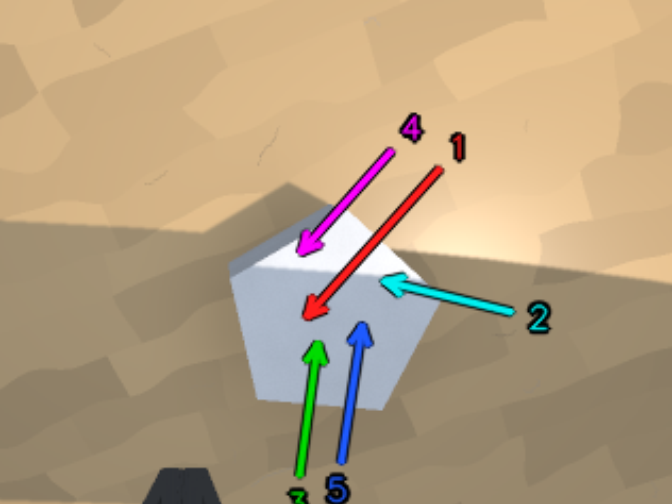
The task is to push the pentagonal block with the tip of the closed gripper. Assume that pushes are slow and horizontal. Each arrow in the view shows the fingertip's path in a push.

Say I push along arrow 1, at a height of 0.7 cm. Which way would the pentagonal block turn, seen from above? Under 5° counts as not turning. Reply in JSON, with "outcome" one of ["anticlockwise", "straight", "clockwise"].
{"outcome": "straight"}
